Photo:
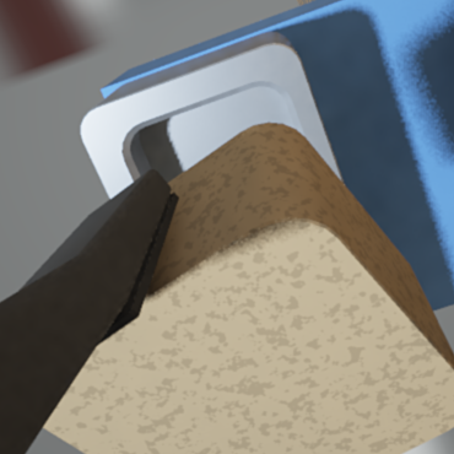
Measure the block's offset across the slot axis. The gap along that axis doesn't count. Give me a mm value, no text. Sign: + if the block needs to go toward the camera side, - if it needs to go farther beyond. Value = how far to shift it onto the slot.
-8.0

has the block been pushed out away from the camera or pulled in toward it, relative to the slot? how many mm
pulled in toward the camera, 8.0 mm

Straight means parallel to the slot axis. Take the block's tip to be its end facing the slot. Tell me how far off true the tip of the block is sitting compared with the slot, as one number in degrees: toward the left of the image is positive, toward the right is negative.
5°

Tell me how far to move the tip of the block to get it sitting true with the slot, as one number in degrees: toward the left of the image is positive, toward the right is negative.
-5°

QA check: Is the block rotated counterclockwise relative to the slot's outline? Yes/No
Yes

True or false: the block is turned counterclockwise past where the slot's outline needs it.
True

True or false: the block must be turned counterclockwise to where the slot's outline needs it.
False

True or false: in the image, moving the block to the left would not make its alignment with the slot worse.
True

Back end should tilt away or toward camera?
toward

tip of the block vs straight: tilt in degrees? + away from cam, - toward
-11°
